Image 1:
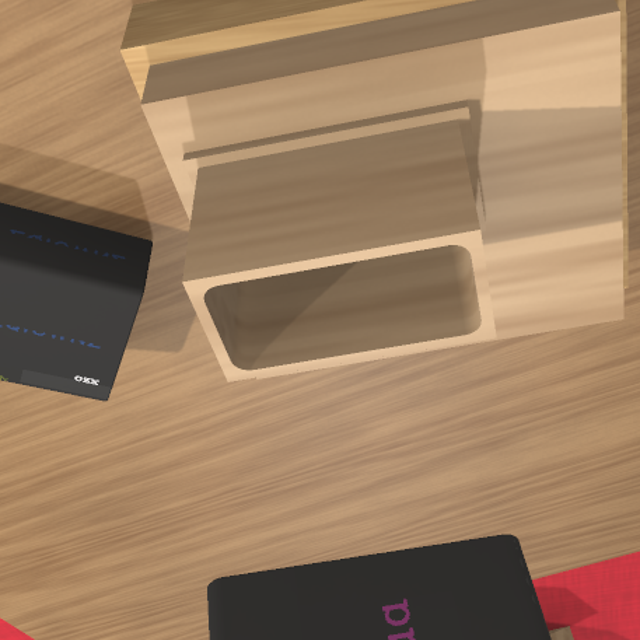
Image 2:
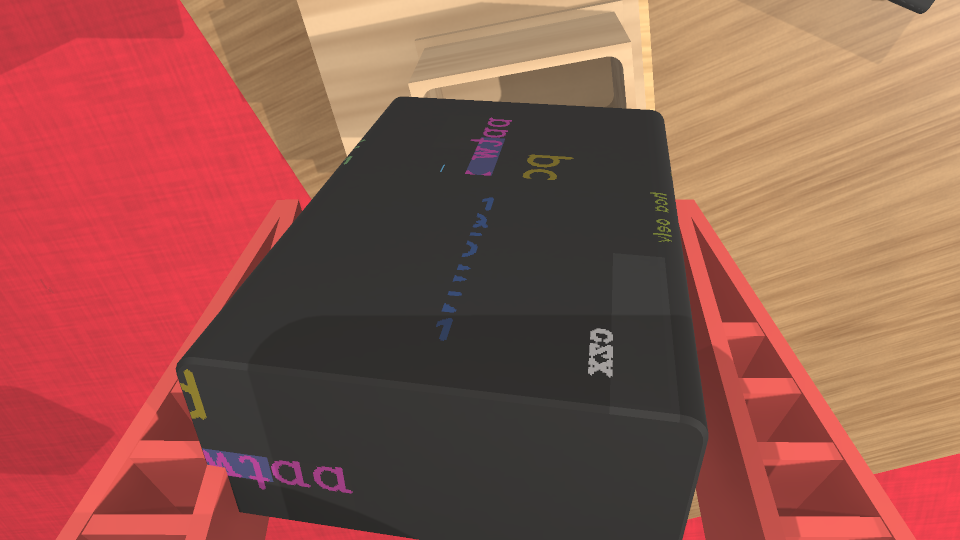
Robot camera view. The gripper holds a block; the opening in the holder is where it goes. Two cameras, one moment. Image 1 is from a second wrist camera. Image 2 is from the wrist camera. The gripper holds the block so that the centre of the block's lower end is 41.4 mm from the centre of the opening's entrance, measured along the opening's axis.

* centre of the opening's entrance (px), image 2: (526, 119)
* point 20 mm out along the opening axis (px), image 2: (527, 158)
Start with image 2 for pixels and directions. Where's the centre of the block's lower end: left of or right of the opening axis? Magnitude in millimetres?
left, 0.8 mm
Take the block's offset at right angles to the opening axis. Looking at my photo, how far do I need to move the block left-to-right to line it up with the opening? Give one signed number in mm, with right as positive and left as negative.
+0.8 mm
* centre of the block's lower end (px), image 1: (365, 591)
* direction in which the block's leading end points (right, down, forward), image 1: [-0.17, -0.65, 0.74]
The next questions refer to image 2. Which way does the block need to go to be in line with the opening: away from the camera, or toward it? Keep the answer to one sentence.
It needs to go away from the camera.
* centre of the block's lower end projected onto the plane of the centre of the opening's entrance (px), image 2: (521, 77)
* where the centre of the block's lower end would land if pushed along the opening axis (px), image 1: (353, 348)
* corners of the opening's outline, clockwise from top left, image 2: (419, 91), (621, 53), (630, 147), (441, 178)
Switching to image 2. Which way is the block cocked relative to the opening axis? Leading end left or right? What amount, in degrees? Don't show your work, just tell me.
right, 7°
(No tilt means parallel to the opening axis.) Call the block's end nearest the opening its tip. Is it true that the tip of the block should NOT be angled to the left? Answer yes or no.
no
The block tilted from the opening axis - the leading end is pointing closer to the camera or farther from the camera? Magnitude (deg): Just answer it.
closer, 1°
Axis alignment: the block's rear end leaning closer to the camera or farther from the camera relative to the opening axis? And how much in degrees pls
farther, 1°
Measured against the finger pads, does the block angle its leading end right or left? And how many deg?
right, 10°
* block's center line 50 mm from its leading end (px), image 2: (451, 401)
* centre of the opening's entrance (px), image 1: (345, 311)
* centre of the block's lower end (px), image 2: (522, 160)
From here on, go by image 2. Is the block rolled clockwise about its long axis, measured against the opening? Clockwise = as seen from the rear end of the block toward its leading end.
yes
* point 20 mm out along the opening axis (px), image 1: (349, 415)
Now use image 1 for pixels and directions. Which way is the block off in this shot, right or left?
It's off to the right.
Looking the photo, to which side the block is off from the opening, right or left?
Right
